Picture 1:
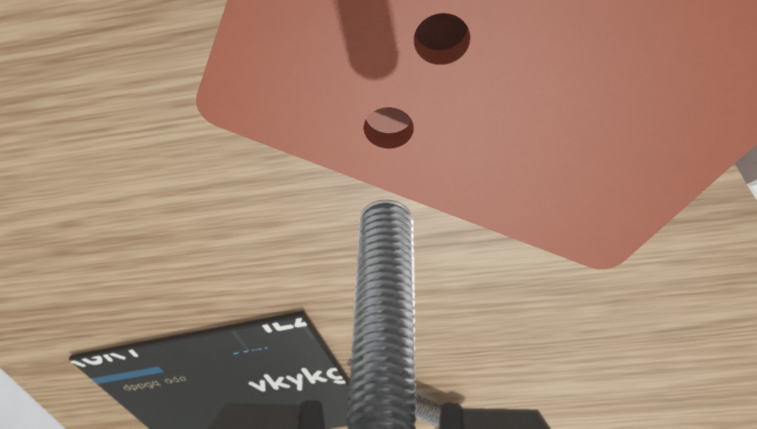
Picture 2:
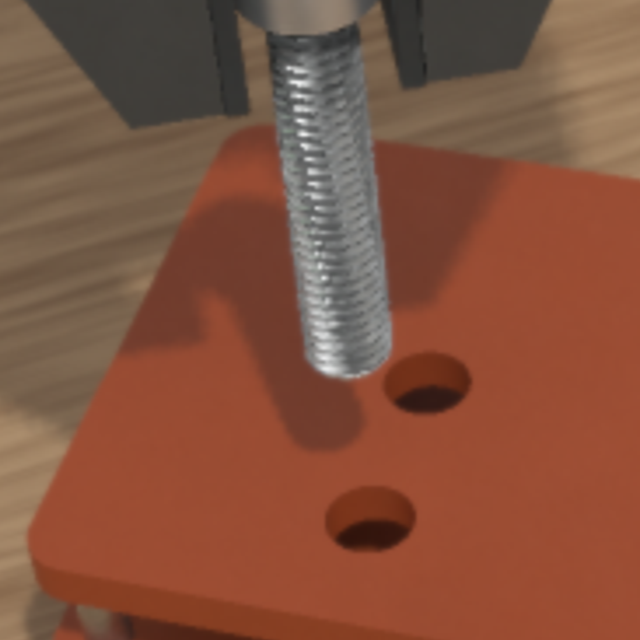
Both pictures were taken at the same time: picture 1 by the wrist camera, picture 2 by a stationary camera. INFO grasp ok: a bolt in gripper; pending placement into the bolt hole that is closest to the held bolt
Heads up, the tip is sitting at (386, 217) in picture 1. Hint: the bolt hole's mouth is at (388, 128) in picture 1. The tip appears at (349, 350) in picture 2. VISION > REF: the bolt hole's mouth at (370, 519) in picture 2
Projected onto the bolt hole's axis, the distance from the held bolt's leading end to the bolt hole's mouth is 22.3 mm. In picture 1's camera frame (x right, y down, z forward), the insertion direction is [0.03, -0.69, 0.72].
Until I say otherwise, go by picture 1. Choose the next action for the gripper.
It's lined up and straight, so guide it straight in.
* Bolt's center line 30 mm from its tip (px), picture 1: (382, 400)
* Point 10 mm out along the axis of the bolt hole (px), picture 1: (387, 165)
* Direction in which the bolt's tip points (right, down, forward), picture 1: [0.02, -0.70, 0.71]
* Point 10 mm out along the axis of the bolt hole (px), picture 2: (361, 445)
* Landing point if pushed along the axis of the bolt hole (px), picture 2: (370, 519)
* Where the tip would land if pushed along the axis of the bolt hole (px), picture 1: (388, 128)
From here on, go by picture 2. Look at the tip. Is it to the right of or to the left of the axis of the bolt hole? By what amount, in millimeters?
0.0 mm
